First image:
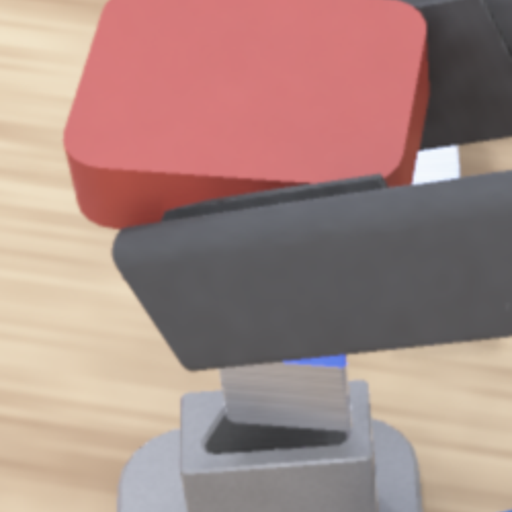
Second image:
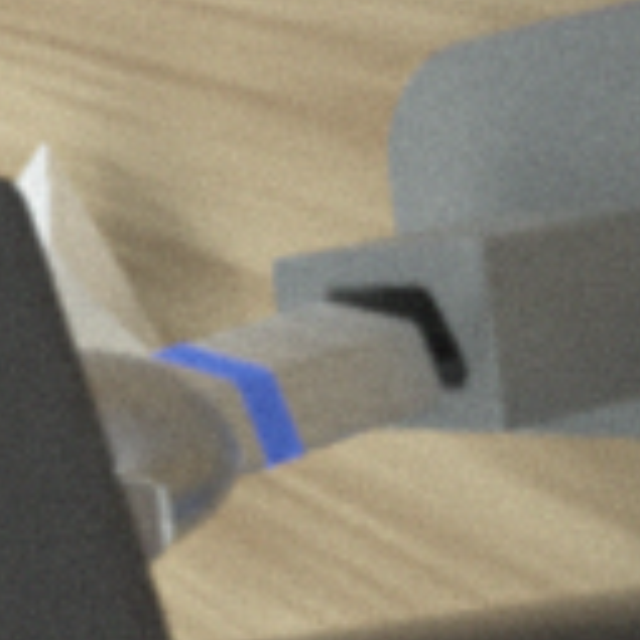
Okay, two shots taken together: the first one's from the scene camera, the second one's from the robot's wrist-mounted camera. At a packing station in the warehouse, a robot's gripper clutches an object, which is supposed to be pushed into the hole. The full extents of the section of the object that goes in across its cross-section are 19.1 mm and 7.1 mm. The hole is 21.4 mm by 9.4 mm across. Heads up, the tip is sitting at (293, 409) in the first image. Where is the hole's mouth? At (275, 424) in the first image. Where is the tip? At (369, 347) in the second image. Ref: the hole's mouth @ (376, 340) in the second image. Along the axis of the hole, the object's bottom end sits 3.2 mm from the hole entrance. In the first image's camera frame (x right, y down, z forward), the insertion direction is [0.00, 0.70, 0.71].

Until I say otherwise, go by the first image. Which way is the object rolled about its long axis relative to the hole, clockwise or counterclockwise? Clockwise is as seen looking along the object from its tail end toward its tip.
Clockwise

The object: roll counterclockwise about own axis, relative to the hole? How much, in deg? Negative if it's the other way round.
-11.2

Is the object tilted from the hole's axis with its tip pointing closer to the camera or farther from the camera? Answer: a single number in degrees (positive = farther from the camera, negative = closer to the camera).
5.3

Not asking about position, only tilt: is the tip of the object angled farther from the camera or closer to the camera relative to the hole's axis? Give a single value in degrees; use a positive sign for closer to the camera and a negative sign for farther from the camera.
-5.3

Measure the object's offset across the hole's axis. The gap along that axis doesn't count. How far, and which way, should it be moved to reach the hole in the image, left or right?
2.9 mm left

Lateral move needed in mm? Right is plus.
-2.9 mm
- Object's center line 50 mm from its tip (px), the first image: (262, 180)
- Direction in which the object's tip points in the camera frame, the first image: [0.00, 0.63, 0.78]
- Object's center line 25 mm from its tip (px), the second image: (136, 425)
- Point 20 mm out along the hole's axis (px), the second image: (193, 379)
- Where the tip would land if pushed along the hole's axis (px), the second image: (398, 341)
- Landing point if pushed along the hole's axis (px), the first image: (295, 423)

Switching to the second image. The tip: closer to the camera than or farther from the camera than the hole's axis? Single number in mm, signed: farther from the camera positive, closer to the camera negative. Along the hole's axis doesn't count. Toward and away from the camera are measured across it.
-2.9

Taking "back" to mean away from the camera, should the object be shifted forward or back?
back

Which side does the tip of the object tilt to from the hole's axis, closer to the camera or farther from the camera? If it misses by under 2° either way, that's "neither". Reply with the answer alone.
neither
